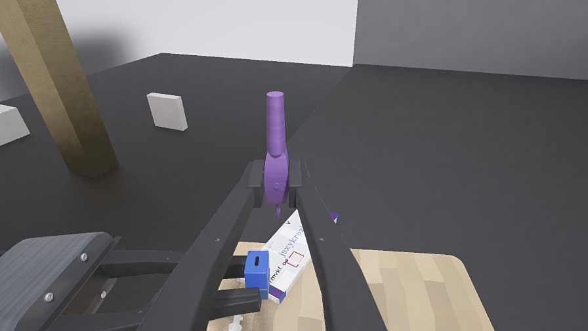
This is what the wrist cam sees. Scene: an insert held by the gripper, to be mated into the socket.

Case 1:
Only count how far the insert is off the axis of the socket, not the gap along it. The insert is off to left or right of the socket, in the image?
Right
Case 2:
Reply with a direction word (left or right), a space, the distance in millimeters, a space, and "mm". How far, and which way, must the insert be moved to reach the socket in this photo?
left 14 mm
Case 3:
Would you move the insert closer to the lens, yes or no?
Yes
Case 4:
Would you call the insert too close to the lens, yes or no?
No
